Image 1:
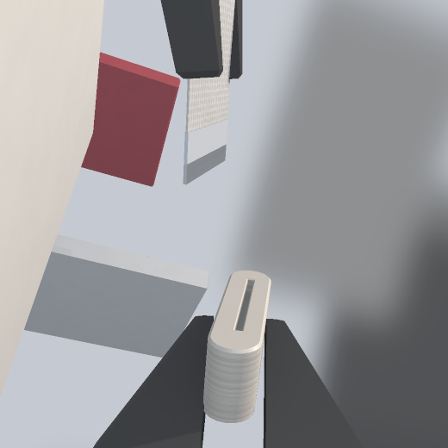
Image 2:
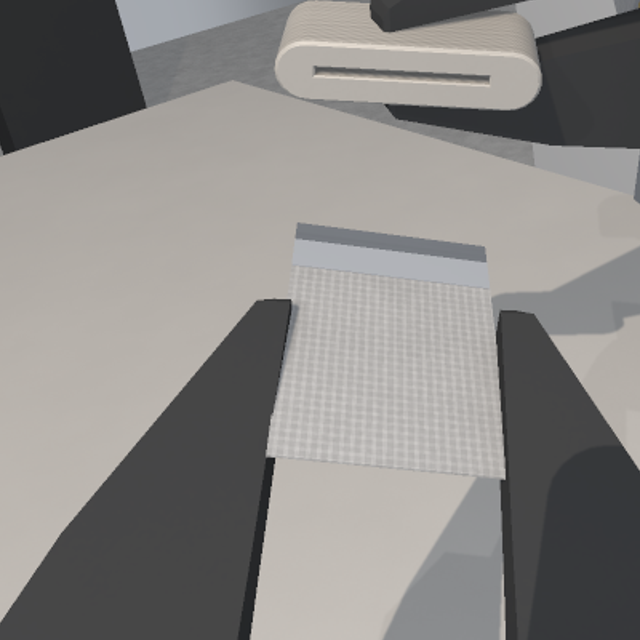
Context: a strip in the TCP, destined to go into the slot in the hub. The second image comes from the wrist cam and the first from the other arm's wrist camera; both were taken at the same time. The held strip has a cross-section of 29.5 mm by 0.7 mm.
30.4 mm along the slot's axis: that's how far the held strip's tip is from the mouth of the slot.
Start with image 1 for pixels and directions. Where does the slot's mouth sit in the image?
[245, 301]
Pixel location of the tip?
[206, 170]
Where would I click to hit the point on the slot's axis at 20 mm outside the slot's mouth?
[253, 222]
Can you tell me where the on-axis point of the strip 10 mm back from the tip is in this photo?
[209, 124]
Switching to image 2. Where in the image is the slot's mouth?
[402, 76]
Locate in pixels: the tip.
[391, 236]
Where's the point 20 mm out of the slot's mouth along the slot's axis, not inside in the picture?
[398, 137]
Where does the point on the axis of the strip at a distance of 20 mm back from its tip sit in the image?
[391, 325]
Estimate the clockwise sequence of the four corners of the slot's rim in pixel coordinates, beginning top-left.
[314, 67], [490, 77], [489, 85], [314, 75]
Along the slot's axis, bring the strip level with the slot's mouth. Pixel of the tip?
[398, 133]
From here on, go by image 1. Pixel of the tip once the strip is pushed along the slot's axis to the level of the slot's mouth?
[198, 295]
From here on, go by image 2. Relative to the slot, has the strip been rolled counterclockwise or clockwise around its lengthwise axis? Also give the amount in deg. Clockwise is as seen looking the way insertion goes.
7 degrees clockwise
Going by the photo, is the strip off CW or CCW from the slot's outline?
It's off 7° CW.
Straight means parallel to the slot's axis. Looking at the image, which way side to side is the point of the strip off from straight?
Left
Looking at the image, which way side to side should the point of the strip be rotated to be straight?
Right
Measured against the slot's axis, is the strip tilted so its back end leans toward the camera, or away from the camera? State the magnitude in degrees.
0 degrees
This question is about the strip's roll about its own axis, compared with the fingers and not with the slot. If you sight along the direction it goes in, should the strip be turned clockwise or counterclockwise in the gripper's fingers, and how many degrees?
Counterclockwise, 7 degrees
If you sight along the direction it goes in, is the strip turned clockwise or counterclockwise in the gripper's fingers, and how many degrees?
Clockwise, 7 degrees
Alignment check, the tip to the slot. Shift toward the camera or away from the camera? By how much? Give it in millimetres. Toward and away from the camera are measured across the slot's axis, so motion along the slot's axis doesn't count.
12 mm toward
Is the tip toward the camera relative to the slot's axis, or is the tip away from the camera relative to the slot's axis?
away
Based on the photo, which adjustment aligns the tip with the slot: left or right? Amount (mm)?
0 mm
